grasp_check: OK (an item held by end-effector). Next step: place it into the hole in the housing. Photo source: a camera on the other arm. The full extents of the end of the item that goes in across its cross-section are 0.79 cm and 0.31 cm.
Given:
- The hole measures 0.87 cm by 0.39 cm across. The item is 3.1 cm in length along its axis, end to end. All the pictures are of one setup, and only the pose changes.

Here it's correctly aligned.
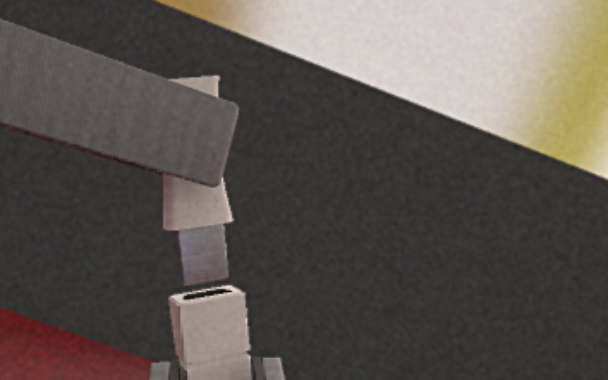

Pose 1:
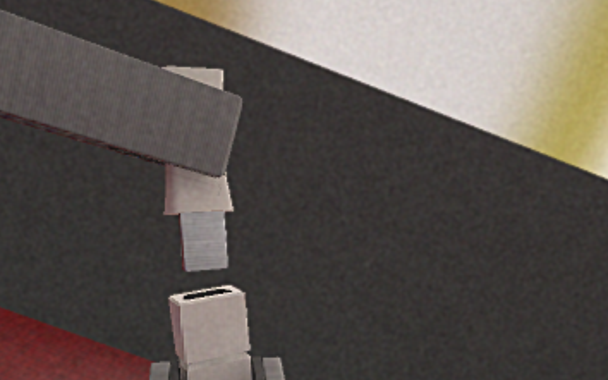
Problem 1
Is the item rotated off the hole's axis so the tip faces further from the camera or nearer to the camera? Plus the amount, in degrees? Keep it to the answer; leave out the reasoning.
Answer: nearer, 9.7°
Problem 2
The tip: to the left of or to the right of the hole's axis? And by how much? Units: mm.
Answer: 0 mm
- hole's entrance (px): (205, 293)
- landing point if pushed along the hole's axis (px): (206, 293)

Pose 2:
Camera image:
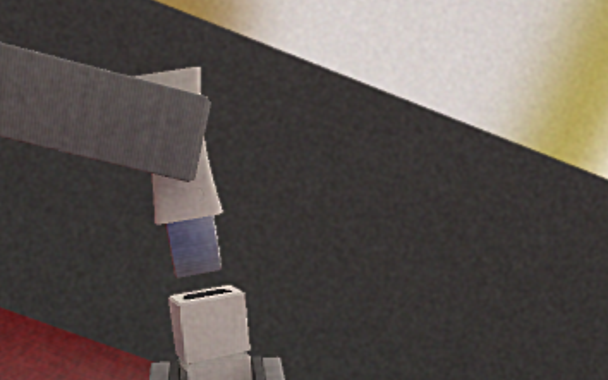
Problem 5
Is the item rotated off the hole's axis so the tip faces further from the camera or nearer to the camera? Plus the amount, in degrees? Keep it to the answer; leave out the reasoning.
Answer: further, 1.5°
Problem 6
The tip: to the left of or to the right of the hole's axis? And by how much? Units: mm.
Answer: left, 1 mm
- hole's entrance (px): (205, 293)
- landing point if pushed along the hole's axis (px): (200, 292)

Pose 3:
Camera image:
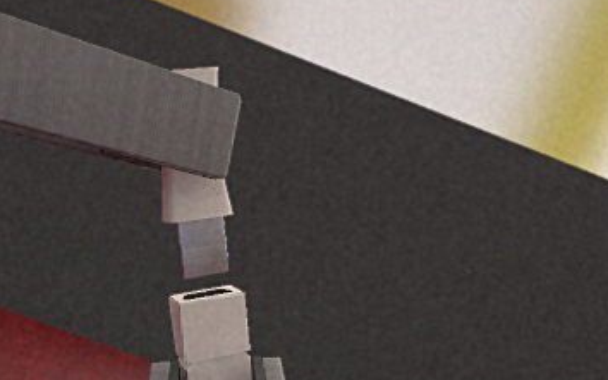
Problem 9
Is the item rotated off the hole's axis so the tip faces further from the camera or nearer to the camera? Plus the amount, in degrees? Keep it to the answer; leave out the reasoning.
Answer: nearer, 0.3°
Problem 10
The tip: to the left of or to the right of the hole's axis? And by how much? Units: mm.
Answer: 0 mm
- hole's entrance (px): (205, 293)
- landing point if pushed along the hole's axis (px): (206, 294)

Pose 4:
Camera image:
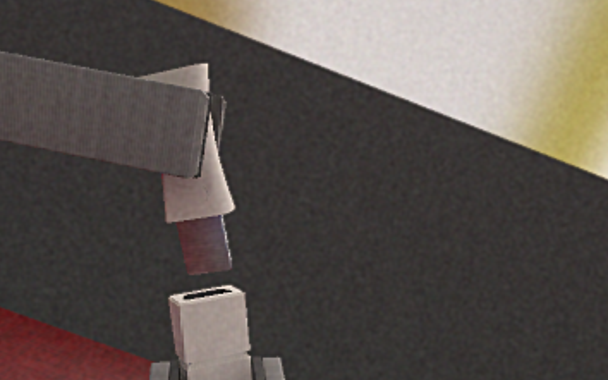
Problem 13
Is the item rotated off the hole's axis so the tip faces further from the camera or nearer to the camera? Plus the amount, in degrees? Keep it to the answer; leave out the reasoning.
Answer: further, 1.6°
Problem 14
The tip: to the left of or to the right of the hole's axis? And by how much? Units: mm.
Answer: right, 1 mm
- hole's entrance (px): (205, 293)
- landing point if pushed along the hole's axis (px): (214, 292)

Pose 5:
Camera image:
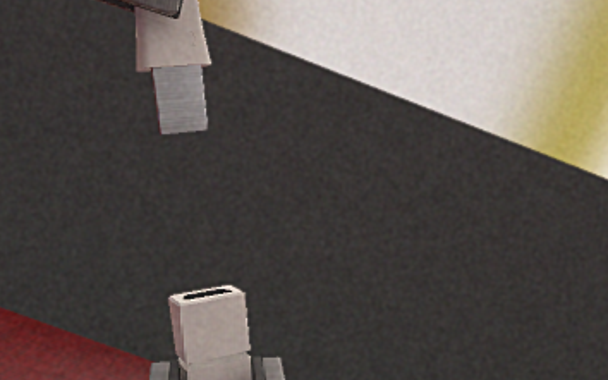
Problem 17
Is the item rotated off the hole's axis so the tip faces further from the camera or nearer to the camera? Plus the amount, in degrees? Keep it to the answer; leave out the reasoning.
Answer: 0.0°
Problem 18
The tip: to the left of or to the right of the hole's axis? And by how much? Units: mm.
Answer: left, 1 mm
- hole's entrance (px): (205, 293)
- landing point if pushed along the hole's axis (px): (200, 292)
